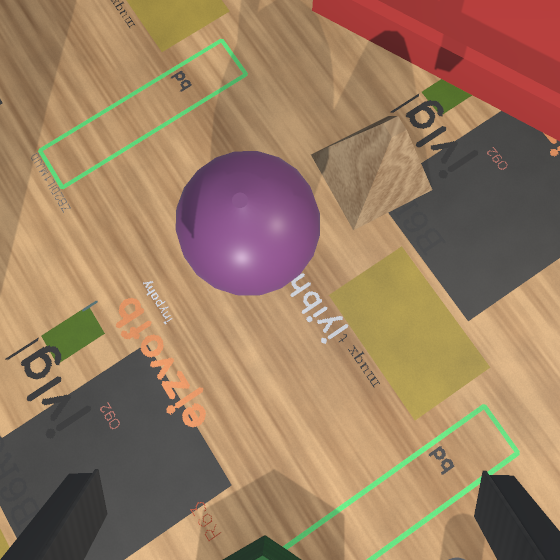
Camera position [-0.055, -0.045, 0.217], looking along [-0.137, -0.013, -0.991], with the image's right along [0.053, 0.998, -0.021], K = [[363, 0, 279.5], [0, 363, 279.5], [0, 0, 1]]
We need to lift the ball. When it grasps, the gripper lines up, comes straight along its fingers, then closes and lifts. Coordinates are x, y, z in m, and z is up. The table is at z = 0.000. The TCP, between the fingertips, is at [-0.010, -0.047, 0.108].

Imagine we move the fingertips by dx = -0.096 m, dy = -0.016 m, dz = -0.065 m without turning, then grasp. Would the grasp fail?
No

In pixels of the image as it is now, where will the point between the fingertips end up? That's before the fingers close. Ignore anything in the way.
[244, 228]

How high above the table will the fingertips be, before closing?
0.042 m
